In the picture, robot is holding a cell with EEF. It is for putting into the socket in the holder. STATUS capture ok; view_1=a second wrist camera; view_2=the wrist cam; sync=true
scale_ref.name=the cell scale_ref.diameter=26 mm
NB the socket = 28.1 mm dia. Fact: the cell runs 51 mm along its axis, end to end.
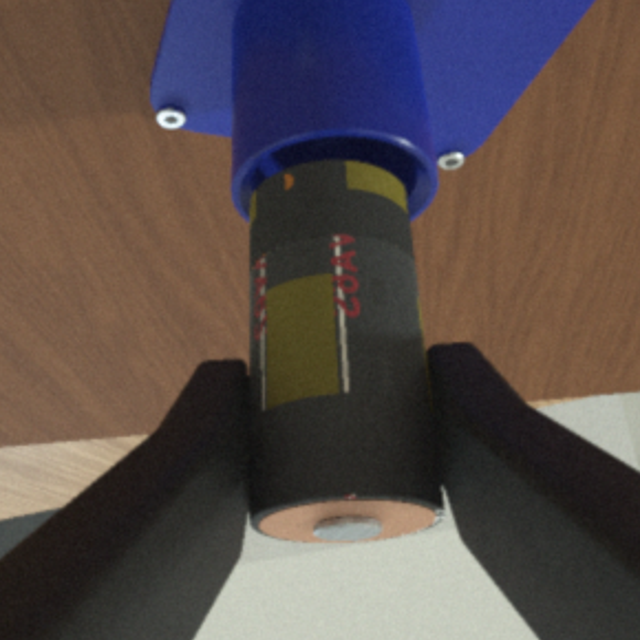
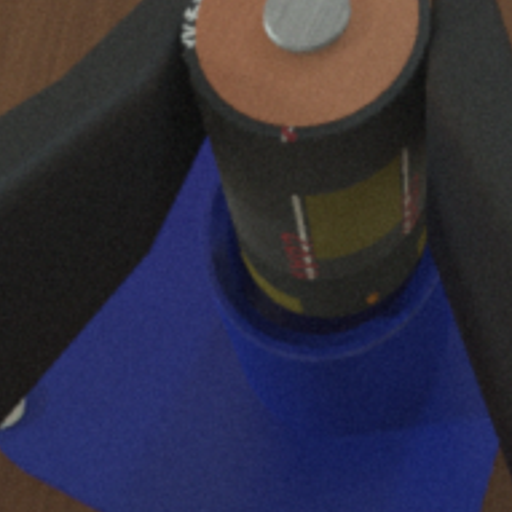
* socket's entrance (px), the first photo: (335, 193)
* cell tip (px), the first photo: (328, 203)
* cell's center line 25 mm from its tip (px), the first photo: (337, 345)
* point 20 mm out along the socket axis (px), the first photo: (343, 302)
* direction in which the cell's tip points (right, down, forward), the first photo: [-0.04, -0.81, 0.58]
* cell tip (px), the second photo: (335, 210)
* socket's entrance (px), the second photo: (327, 213)
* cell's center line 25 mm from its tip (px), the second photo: (323, 125)
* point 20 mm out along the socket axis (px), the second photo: (315, 149)
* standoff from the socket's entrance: 2 mm
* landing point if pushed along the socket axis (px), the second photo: (336, 216)
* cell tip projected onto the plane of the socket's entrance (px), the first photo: (327, 193)
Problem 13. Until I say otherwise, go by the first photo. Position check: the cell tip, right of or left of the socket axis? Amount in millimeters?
1 mm left
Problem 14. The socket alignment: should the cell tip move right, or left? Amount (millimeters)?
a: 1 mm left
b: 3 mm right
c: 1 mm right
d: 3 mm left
c
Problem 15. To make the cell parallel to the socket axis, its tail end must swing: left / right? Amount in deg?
1 deg right
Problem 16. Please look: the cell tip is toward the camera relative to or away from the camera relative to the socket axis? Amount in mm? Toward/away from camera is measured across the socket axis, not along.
0 mm
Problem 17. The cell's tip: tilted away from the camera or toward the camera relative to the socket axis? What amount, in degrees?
0 deg
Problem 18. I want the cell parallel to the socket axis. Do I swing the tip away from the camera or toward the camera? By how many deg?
0 deg
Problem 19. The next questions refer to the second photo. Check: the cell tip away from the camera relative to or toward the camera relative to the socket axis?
toward
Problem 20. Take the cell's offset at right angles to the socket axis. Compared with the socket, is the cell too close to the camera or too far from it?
Too close
